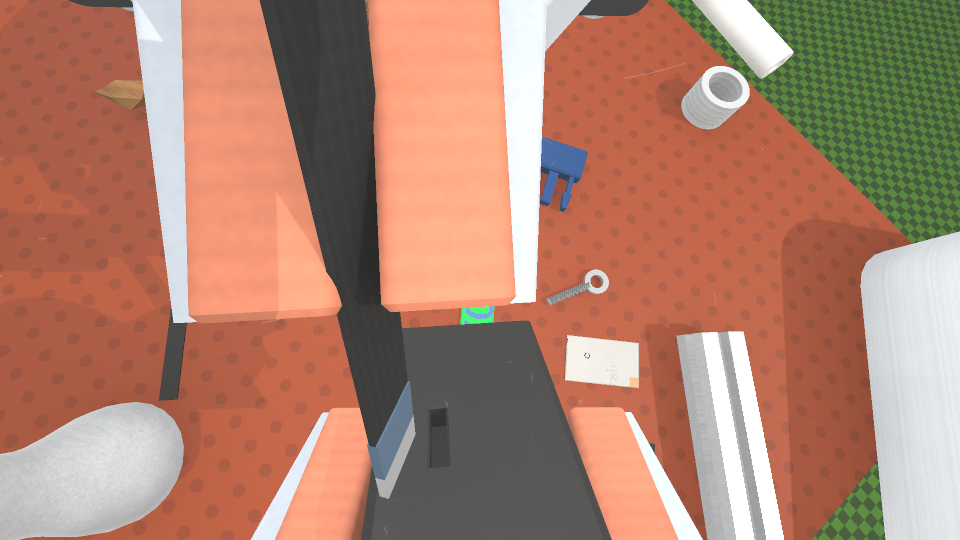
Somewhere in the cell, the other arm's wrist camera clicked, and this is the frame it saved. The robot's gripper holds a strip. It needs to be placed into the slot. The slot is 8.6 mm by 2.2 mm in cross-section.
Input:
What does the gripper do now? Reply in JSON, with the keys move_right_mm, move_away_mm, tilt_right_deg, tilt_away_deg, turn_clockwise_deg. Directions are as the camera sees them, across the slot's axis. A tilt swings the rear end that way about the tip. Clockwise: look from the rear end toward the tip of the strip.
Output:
{"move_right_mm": 5.0, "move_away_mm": 4.5, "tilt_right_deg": 0, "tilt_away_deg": 7, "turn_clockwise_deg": -20}

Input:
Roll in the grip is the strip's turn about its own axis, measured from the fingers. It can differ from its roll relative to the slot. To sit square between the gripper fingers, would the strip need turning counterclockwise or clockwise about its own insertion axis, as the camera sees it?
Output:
Counterclockwise

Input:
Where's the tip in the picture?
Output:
[398, 463]

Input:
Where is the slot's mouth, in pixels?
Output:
[438, 433]

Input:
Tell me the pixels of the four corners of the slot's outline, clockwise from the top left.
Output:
[429, 407], [445, 406], [448, 464], [429, 466]

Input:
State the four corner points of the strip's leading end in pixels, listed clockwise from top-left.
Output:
[407, 432], [415, 434], [388, 498], [379, 496]

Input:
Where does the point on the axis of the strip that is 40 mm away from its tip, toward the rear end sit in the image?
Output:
[331, 61]

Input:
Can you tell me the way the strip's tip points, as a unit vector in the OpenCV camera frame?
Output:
[-0.04, 0.81, 0.59]

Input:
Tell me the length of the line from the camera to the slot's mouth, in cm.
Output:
5.3 cm

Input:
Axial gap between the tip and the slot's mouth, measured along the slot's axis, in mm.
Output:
2.3 mm

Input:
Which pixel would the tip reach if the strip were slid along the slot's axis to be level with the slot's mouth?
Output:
[400, 475]

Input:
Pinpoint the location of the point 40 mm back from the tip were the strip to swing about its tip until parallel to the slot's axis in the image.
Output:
[334, 54]
